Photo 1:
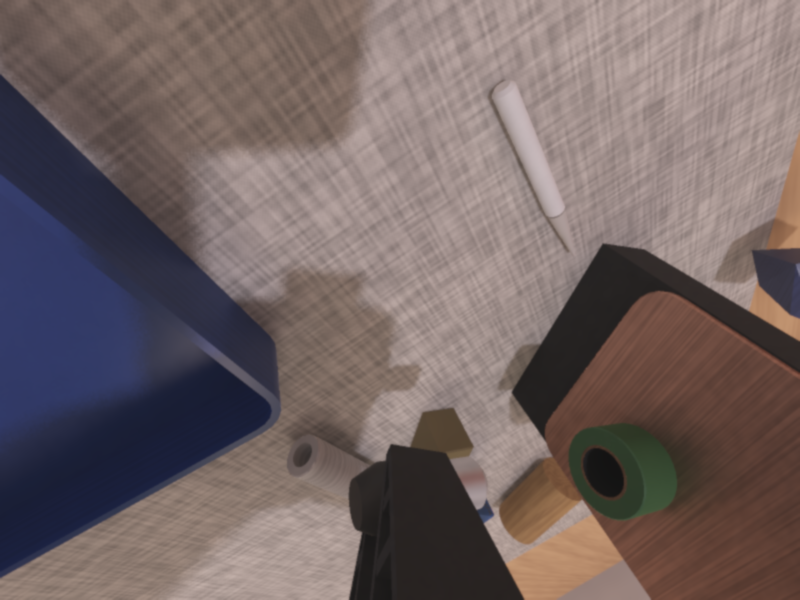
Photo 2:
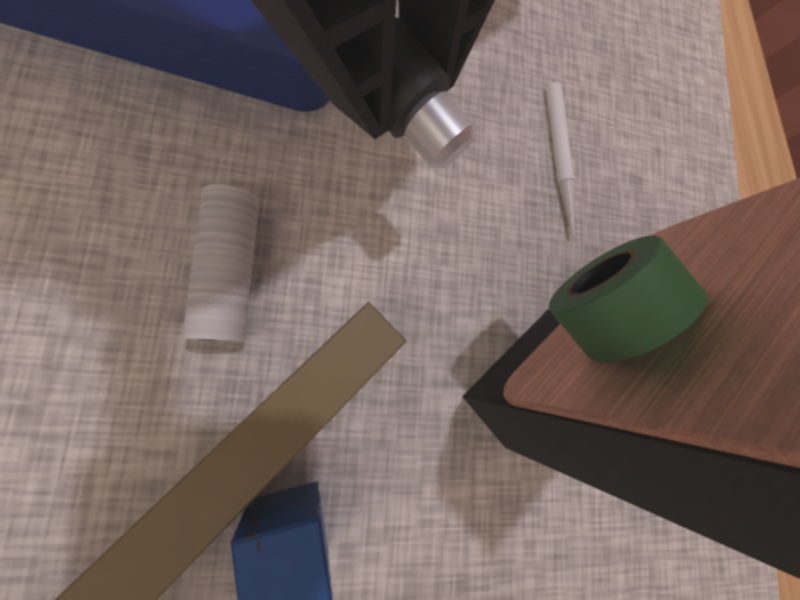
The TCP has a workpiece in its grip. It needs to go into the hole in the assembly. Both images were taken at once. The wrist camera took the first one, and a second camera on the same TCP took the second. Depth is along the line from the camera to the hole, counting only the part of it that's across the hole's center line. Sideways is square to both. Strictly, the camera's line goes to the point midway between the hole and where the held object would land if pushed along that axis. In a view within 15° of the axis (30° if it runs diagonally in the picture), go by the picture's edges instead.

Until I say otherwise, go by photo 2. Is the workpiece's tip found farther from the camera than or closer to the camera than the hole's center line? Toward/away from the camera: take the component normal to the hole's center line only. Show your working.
Photo 2: leading end at [457, 153], hole at [599, 273]
Photo 1: leading end at [477, 481], hole at [602, 472]
Let g be the gap along the axis, d the offset away from photo 2's camera, and s the offset to the right in photo 2
s ≈ -7.4 mm
In photo 2 it looks 42.3 mm out along the axis: 0.96 g + 0.28 d + 0.01 s = 42.3
In photo 1 it looks -4.6 mm across the axis (down is positive): -0.96 d + 0.28 s = -4.6
Solving: g = 43.4 mm, d = 2.6 mm
Final answer: farther
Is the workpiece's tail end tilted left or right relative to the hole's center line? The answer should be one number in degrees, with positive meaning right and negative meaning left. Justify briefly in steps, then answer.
Leading end at [457, 153]
20 mm back along its center line: [405, 89]
If it were straight, that would be at [405, 89]
The difference has a component of 0.3 px left
At about 4.44 px/mm, that's 0.3 / 4.44 = 0.1 mm
Its tail end leans asin(0.1 / 20) = 0° that way
Final answer: 0
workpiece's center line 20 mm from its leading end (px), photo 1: [417, 492]
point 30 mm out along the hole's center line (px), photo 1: [531, 487]
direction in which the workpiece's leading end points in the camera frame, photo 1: [0.92, 0.04, 0.40]
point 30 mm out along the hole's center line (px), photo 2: [518, 173]
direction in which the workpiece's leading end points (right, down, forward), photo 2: [0.64, 0.77, 0.02]
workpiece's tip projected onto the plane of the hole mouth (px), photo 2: [569, 289]
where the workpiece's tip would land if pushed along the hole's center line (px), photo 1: [581, 461]
